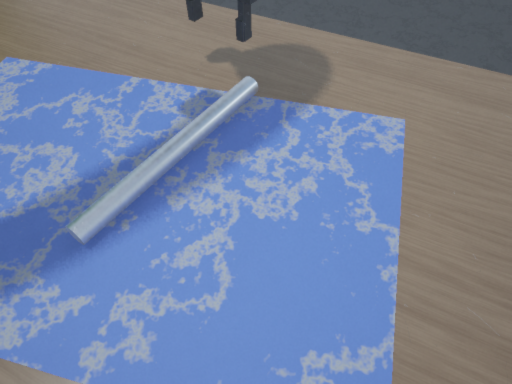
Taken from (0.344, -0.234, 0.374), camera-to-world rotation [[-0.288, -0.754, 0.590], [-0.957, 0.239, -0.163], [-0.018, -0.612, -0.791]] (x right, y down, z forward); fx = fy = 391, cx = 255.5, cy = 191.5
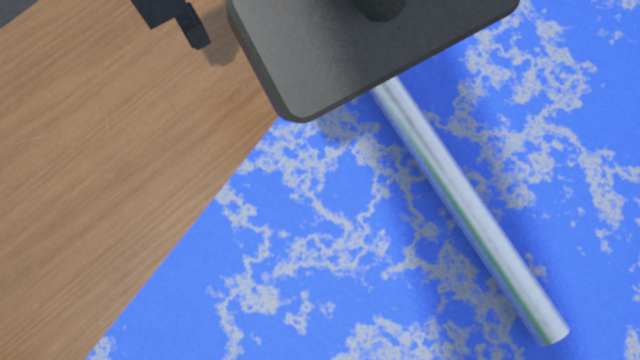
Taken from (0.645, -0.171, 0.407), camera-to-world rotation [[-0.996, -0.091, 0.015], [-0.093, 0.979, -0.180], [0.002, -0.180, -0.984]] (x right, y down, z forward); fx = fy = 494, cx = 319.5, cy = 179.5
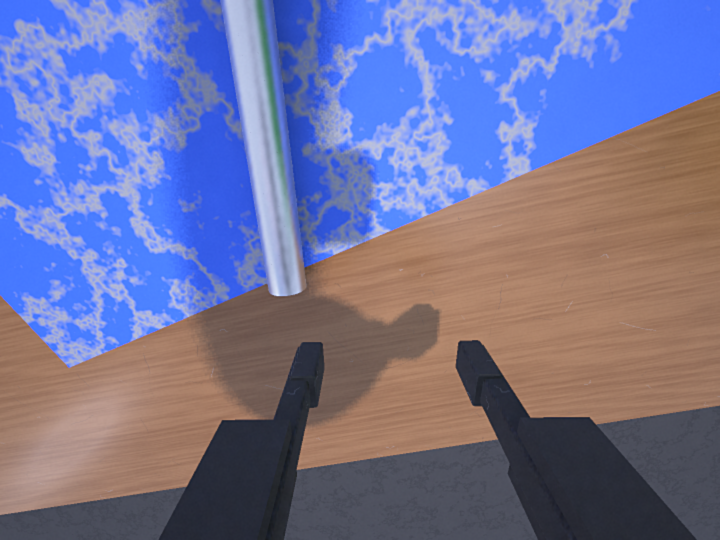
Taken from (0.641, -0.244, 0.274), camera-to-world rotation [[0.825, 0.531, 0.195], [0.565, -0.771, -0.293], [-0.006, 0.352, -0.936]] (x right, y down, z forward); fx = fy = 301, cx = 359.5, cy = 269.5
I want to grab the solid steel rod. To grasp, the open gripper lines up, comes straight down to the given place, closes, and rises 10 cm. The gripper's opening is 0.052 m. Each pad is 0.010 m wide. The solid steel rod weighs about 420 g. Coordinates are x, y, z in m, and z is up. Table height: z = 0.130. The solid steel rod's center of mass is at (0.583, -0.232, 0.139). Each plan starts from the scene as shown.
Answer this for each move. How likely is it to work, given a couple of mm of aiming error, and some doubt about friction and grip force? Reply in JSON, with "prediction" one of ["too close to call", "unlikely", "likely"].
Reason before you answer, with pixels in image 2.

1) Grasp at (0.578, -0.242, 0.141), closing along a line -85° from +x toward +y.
Open fingertips: (453, 198) and (449, 107)
Their height above the table: 0.011 m
Way in: a finger hits the solid steel rod at (466, 198).
Answer: {"prediction": "unlikely"}

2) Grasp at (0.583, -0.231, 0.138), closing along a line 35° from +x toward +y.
Open fingertips: (401, 194) and (480, 148)
Their height above the table: 0.008 m
Way in: clear.
The fingers overlap it by 0.010 m from their tips.
Width at the pads: 0.018 m
Once gripped, the pads press on it head-on.
Weight: about 420 g
Center of mass: (441, 170), 0.001 m horizontally from the middle of where it's gripped
The pads can hold that.
Answer: {"prediction": "likely"}

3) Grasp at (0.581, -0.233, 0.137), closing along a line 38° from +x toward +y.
Open fingertips: (405, 194) and (481, 144)
Their height above the table: 0.007 m
Way in: clear.
The fingers overlap it by 0.011 m from their tips.
Width at the pads: 0.018 m
Once gripped, the pads press on it head-on.
Weight: about 420 g
Center of mass: (441, 170), 0.001 m horizontally from the middle of where it's gripped
The pads can hold that.
Answer: {"prediction": "likely"}

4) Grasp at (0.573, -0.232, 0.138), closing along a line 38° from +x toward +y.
Open fingertips: (419, 196) and (495, 146)
Their height above the table: 0.008 m
Way in: clear.
The fingers overlap it by 0.011 m from their tips.
Width at the pads: 0.017 m
Once gripped, the pads press on it head-on.
Weight: about 420 g
Center of mass: (441, 170), 0.005 m horizontally from the middle of where it's gripped
The pads can hold that.
Answer: {"prediction": "likely"}
